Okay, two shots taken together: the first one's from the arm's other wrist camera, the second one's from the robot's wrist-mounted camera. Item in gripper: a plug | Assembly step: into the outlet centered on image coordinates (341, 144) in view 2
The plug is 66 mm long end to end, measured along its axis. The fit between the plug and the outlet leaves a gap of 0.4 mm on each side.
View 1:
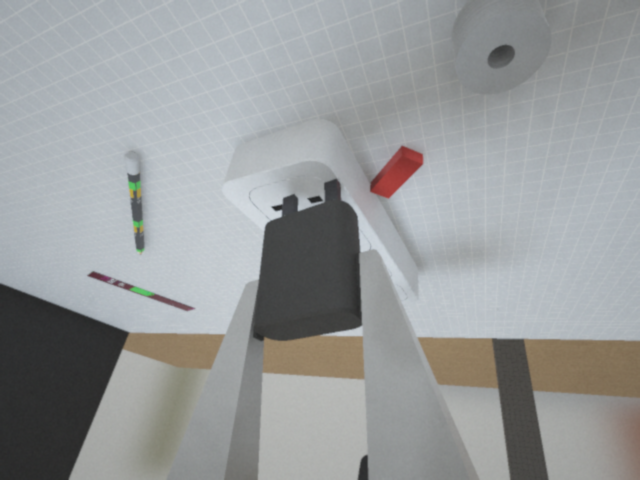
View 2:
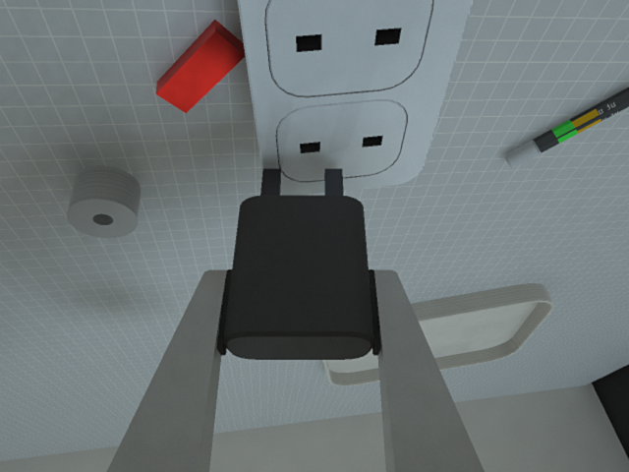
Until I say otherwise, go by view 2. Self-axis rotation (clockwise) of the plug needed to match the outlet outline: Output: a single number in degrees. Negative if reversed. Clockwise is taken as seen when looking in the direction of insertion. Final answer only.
0

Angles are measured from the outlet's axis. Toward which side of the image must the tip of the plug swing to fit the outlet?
Left

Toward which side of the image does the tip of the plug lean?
Right

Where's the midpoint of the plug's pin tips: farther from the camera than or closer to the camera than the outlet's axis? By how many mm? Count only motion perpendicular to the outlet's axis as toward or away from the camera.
farther, 7.0 mm

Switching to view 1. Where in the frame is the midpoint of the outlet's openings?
[296, 203]

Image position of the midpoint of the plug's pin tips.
[311, 190]

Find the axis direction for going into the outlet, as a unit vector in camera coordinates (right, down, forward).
[0.13, -0.85, 0.51]

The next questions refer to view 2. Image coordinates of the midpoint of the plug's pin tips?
[302, 171]

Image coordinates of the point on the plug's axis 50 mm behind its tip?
[300, 296]

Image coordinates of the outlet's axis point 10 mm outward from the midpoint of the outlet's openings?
[346, 165]

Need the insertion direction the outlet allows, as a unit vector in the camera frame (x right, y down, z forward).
[-0.14, -0.82, 0.56]

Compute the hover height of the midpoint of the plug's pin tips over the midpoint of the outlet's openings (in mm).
2.1 mm

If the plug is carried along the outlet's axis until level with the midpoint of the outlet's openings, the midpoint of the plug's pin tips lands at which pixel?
[302, 167]

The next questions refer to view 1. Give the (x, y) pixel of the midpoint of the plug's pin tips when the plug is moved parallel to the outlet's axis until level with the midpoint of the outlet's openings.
[311, 186]
